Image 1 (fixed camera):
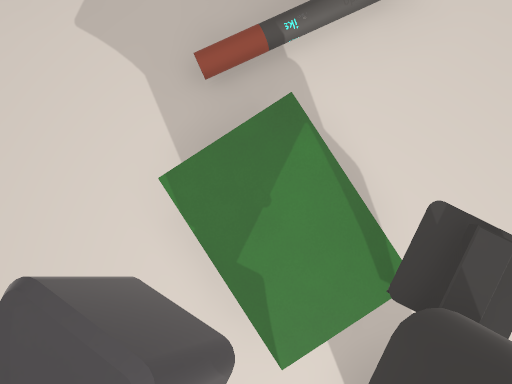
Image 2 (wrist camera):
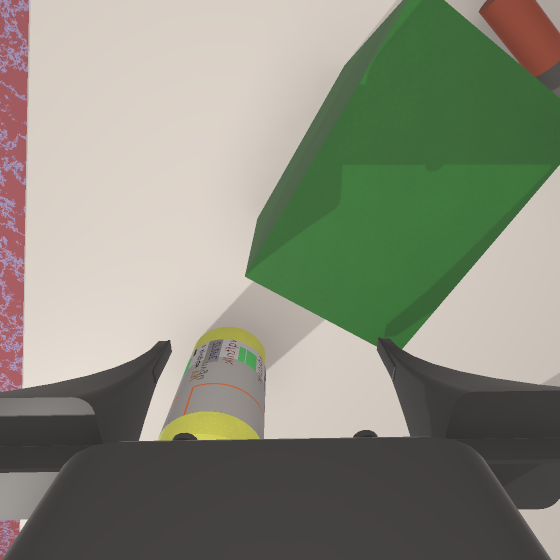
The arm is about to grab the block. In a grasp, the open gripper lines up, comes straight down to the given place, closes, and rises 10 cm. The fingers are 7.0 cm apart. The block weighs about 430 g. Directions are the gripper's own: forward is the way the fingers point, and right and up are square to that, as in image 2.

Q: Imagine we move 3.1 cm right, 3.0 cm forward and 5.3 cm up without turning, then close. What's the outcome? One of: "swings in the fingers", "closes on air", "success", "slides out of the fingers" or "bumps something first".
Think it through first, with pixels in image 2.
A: Open fingertips: [263, 175] and [455, 174]
Their height above the table: 6.3 cm
Way in: a finger hits the block at [504, 174].
Answer: bumps something first
